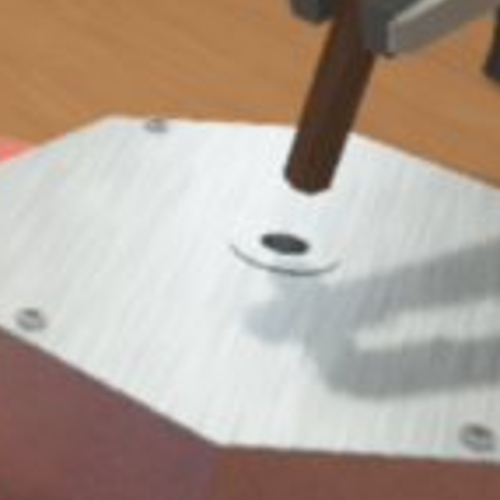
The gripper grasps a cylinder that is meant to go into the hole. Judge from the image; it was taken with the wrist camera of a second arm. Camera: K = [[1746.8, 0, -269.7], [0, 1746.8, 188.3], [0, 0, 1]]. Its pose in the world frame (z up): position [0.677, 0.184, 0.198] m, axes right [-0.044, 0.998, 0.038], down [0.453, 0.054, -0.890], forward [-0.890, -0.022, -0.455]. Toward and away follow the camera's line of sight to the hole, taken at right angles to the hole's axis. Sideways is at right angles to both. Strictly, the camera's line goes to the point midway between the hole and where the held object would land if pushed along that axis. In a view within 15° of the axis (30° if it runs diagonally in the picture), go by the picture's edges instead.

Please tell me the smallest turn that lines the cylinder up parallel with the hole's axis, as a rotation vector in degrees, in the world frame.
[4, -6, 0]

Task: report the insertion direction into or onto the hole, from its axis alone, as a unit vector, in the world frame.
[0.00, 0.00, -1.00]

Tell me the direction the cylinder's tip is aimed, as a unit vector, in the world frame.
[-0.11, -0.07, -0.99]

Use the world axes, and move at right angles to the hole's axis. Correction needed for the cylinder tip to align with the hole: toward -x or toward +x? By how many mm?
-x, 2.7 mm

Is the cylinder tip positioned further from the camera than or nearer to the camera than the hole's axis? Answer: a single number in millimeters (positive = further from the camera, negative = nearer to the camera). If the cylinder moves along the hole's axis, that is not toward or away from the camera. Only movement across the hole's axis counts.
-2.5

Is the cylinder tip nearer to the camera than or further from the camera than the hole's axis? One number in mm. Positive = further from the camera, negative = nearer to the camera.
-2.5

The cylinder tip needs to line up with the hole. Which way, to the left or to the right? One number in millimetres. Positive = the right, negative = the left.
-1.3

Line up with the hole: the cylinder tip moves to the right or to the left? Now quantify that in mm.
Left, 1.3 mm

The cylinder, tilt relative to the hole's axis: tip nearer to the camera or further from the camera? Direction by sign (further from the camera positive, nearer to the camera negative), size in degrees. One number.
5

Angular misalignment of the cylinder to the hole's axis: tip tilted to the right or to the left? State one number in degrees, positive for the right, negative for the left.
-6

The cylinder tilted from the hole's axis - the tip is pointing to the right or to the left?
Left

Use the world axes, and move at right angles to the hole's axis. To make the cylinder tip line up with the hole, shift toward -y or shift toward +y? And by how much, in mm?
-y, 0.4 mm
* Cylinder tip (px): (304, 185)
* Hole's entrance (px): (284, 243)
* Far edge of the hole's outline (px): (287, 232)
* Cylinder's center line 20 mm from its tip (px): (336, 90)
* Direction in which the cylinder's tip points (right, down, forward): [-0.10, 0.83, 0.55]
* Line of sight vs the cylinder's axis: 61°
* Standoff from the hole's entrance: 13.4 mm
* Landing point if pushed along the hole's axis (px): (290, 251)
